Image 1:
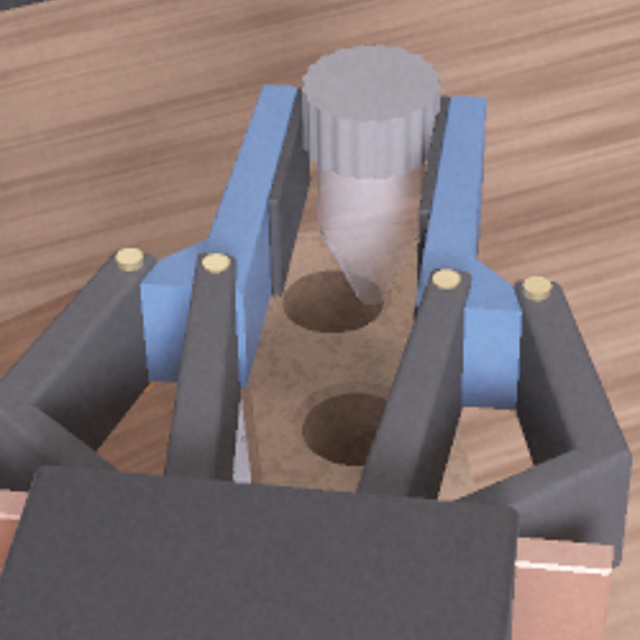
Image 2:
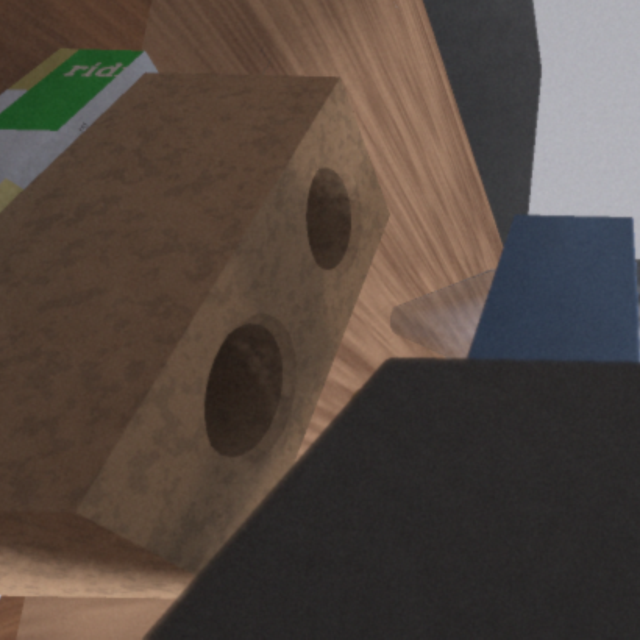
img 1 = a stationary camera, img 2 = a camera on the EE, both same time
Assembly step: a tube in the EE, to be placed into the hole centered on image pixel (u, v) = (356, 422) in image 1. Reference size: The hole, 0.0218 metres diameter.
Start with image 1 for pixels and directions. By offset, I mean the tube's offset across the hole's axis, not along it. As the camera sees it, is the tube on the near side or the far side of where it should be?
the far side
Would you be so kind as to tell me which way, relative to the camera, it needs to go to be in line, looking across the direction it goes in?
Toward the camera
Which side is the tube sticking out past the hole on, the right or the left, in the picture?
right
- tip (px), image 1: [371, 296]
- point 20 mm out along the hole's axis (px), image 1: [355, 346]
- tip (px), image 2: [395, 319]
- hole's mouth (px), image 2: [256, 389]
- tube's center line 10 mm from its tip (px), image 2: [446, 320]
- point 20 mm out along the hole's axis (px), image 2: [376, 391]
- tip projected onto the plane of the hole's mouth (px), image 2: [308, 318]
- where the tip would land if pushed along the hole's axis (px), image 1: [371, 360]
